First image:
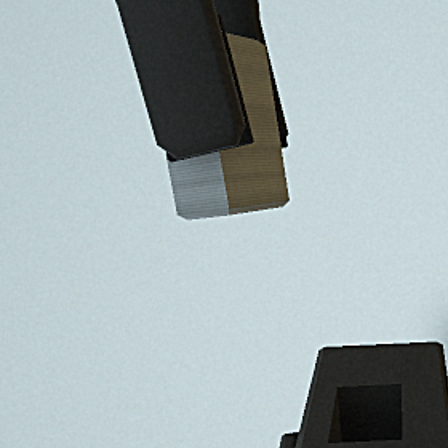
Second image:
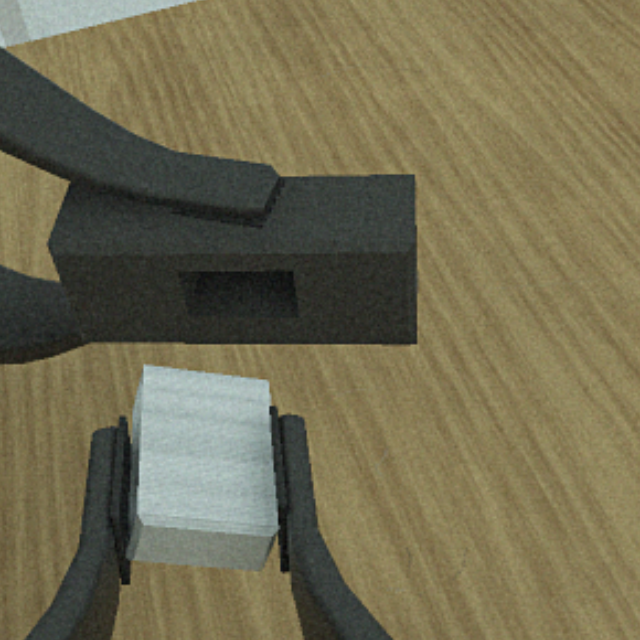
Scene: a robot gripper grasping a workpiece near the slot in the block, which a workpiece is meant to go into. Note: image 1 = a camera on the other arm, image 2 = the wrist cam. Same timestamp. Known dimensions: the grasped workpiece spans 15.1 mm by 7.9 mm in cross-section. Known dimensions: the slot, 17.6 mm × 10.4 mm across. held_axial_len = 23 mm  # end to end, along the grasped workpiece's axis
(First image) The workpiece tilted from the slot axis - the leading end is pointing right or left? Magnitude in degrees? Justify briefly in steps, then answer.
Leading end at (237, 213)
10 mm back along its center line: (224, 137)
If it were straight, that would be at (227, 137)
The difference has a component of 4.0 px left
At about 7.79 px/mm, that's 4.0 / 7.79 = 0.5 mm
Its rear end leans asin(0.5 / 10) = 3° that way, so its leading end points right
=> right, 3°
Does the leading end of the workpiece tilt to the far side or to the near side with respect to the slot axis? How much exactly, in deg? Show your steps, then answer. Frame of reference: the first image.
Leading end at (237, 213)
10 mm back along its center line: (224, 137)
If it were straight, that would be at (227, 137)
The difference has a component of 2.0 px to the far side
At about 1.07 px/mm, that's 2.0 / 1.07 = 1.9 mm
Its rear end leans asin(1.9 / 10) = 11° that way, so its leading end points to the near side
=> near side, 11°
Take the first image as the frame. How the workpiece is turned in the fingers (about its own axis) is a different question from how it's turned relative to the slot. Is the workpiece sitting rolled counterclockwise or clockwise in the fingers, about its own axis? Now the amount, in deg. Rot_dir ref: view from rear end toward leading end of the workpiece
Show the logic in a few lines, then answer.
Across its leading end, its midline runs from (218, 215) to (257, 210)
Square in the fingers, that would run from (215, 215) to (259, 210)
So it's rolled about 16° clockwise
=> clockwise, 16°
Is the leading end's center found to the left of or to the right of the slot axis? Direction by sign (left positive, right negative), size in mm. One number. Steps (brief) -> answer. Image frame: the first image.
Leading end at (237, 213), slot at (367, 411)
Gap along the axis ≈ 30.5 mm
Pushed straight in, it lands at (263, 412)
Its miss has a component of 103.0 px left
Scale that way ≈ 6.74 px/mm
Offset = 103.0 / 6.74 = 15.3 mm
=> 15.3
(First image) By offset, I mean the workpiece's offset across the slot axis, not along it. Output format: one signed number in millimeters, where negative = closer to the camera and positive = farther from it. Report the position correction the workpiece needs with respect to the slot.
-3.6
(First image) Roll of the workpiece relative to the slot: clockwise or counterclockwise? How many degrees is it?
clockwise, 21°
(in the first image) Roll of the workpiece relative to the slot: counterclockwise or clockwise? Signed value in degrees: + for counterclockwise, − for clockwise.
-21
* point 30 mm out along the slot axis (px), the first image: (352, 214)
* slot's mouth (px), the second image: (239, 294)
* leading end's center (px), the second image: (200, 390)
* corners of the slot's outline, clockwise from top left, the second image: (177, 271), (292, 270), (299, 317), (189, 317)
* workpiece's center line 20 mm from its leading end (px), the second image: (202, 527)
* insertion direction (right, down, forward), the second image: [0.10, -0.71, 0.70]
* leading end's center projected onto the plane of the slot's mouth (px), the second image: (233, 219)
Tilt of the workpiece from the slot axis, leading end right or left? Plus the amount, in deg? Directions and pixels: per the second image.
left, 9°
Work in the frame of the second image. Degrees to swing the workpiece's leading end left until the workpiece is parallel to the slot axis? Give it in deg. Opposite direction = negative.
-9
